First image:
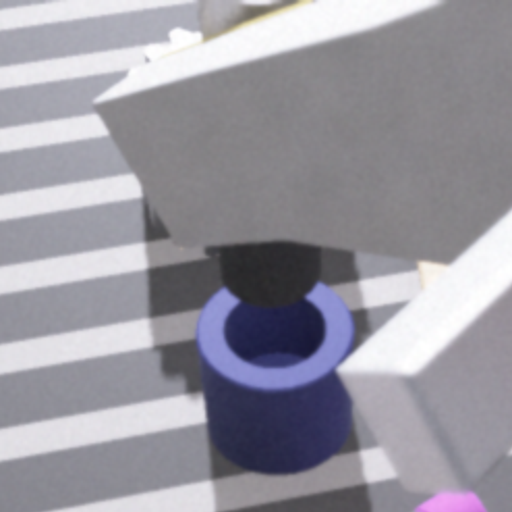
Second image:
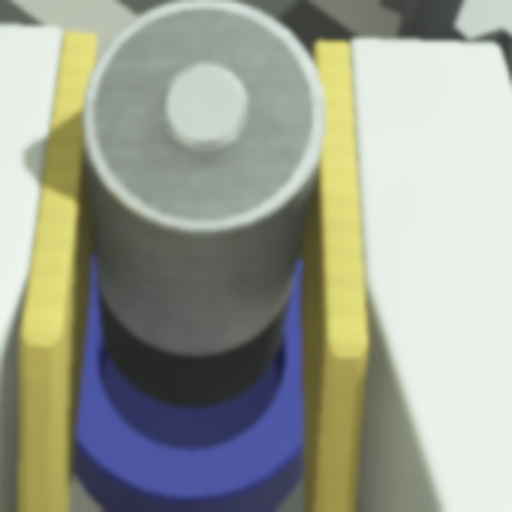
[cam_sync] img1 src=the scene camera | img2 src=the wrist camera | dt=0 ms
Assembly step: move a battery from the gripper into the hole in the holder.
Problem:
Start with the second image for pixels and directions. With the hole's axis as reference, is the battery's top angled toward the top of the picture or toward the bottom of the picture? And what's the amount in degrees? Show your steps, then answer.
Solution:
Leading end at x=192, y=314
50 mm back along its center line: x=204, y=111
If it were straight, that would be at x=199, y=110
The difference has a component of 0.3 px toward the bottom of the picture
At about 16.48 px/mm, that's 0.3 / 16.48 = 0.0 mm
Its top leans asin(0.0 / 50) = 0° that way
Answer: 0°

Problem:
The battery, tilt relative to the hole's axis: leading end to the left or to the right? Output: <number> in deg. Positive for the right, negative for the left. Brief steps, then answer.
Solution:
Leading end at x=192, y=314
50 mm back along its center line: x=204, y=111
If it were straight, that would be at x=199, y=110
The difference has a component of 4.5 px to the right
At about 17.06 px/mm, that's 4.5 / 17.06 = 0.3 mm
Its top leans asin(0.3 / 50) = 0° that way
Answer: 0

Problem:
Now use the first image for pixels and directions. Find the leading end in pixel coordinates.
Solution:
x=270, y=272

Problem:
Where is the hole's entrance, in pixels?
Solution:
x=275, y=328

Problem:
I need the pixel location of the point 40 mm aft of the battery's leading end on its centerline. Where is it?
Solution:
x=259, y=35

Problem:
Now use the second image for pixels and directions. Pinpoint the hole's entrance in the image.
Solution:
x=191, y=351

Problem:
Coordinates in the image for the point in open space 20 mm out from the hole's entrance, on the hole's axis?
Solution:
x=193, y=291

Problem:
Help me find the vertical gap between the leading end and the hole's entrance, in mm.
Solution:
11.7 mm

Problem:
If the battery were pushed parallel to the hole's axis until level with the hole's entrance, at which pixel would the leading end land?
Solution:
x=191, y=348

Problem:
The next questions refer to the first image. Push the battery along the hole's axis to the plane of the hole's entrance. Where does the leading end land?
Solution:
x=273, y=328
